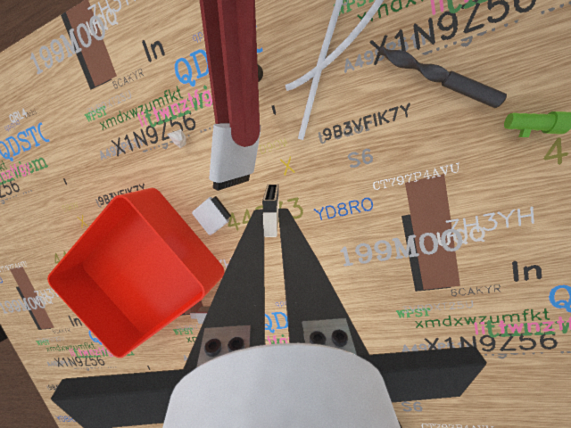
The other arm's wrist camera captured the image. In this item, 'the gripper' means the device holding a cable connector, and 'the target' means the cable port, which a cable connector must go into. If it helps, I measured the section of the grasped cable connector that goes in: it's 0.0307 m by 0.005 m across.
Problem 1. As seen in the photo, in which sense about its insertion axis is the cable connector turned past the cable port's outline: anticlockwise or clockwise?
clockwise
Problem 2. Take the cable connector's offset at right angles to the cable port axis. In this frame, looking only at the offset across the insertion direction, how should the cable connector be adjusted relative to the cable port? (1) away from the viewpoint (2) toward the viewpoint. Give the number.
2
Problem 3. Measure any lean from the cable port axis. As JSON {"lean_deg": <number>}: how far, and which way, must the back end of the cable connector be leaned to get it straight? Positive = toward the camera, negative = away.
{"lean_deg": -7.2}
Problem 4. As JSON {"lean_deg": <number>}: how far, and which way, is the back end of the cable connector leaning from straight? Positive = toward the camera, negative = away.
{"lean_deg": 7.2}
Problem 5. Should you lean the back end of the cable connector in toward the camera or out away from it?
away
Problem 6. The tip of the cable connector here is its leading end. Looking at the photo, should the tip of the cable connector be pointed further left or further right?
It should be pointed further right.
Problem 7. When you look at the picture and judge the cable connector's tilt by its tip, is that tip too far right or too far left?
The tip is too far left.
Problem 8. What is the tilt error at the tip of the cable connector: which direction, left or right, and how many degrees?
Left, 11.8°
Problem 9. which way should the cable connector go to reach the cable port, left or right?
right
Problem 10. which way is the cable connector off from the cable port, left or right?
left
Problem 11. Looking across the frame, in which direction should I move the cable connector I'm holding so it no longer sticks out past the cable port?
To the right.
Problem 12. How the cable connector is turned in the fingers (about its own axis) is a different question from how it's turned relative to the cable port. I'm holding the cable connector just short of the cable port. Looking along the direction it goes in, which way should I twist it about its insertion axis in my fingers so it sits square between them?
Clockwise
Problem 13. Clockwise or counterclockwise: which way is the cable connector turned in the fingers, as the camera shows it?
counterclockwise
